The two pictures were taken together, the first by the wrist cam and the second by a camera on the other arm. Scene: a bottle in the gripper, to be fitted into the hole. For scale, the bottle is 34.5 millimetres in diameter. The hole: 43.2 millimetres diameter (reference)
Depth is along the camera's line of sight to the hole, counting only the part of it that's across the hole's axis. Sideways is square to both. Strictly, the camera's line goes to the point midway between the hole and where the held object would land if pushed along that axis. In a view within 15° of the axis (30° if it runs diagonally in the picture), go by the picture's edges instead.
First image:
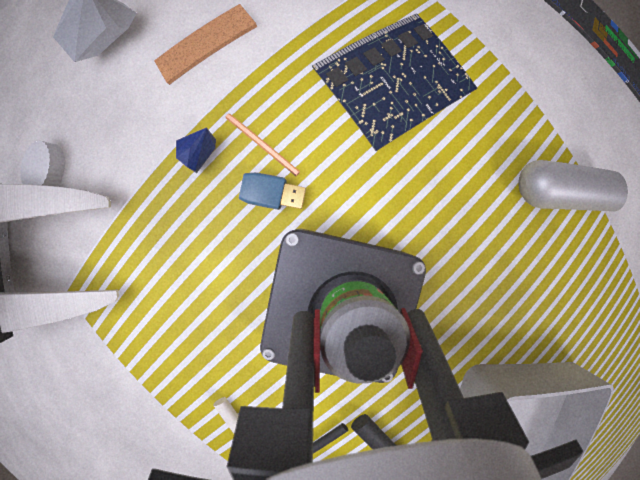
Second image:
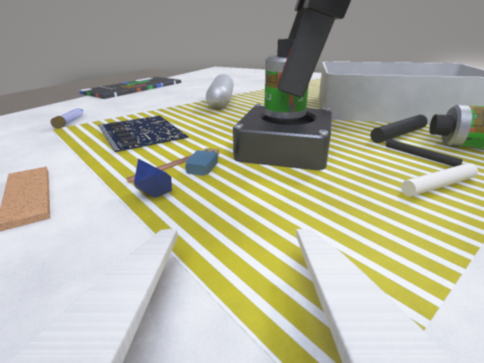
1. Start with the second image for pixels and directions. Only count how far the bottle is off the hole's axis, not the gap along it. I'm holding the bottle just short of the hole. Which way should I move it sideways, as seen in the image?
Right.
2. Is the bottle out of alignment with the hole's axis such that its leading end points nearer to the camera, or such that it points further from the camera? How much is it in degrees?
0 degrees
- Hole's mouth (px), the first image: (353, 316)
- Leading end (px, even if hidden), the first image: (354, 312)
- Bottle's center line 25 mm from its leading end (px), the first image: (360, 328)
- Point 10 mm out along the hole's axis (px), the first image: (355, 322)
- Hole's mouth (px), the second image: (288, 116)
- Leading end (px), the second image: (284, 115)
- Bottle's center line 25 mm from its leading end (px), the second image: (286, 84)
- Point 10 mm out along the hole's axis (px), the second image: (288, 104)
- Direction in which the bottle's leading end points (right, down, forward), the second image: [0.01, 0.88, 0.47]
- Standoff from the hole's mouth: 1 mm
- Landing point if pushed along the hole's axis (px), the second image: (284, 116)
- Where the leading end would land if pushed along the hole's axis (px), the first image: (353, 311)
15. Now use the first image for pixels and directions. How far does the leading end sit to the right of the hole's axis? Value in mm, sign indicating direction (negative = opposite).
1
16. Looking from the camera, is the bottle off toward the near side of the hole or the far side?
Near side
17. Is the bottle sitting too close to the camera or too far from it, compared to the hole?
Too close
